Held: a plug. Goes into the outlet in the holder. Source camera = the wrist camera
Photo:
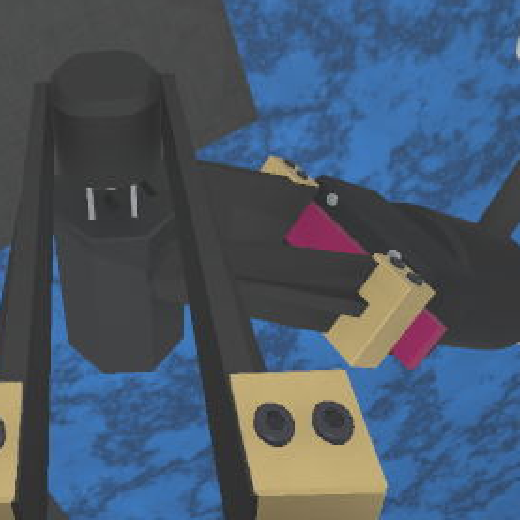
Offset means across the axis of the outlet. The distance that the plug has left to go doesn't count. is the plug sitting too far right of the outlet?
no
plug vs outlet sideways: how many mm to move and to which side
3 mm, right
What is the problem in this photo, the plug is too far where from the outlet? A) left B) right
A
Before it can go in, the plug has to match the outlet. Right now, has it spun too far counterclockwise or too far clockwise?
clockwise
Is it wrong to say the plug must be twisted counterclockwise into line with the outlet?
No
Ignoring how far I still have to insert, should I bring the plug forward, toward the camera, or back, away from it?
I should bring it back.
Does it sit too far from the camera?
No.
